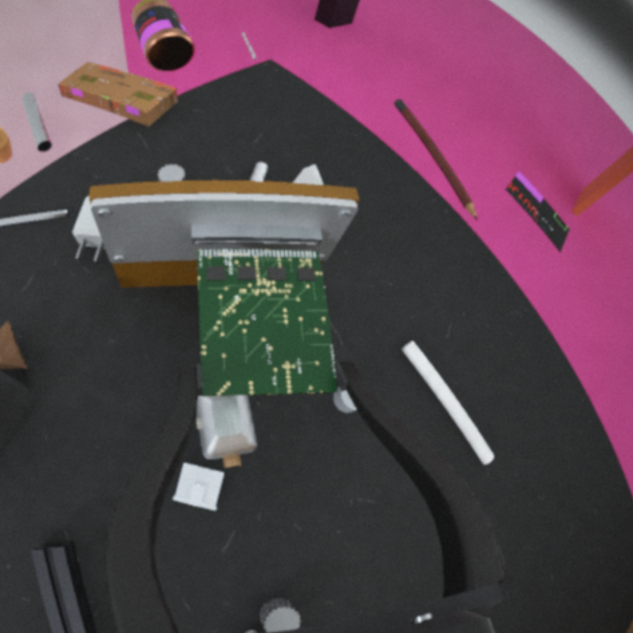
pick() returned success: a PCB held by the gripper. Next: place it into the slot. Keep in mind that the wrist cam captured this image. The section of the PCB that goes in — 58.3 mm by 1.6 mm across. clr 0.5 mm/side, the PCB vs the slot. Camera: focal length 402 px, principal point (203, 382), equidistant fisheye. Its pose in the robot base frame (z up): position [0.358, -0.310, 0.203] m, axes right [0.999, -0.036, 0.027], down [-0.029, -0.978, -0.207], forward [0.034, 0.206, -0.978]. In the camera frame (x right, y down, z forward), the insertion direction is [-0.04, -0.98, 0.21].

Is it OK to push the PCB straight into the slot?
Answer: Yes. It's lined up and straight, so slide it straight in.
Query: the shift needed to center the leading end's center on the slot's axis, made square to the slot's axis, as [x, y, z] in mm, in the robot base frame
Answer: [0.0, 0.0, 0.0]
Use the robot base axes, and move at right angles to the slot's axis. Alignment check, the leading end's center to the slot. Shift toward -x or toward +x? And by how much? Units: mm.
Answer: 0.0 mm
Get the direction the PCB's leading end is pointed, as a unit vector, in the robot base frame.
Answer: [0.00, 1.00, 0.00]
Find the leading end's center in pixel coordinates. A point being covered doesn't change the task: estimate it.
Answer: (259, 249)
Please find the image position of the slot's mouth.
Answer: (258, 240)
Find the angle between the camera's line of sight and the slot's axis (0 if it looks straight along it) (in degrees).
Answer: 58°
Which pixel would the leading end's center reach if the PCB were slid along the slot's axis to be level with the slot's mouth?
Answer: (258, 240)
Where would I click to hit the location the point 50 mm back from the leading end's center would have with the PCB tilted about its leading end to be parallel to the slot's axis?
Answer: (268, 351)
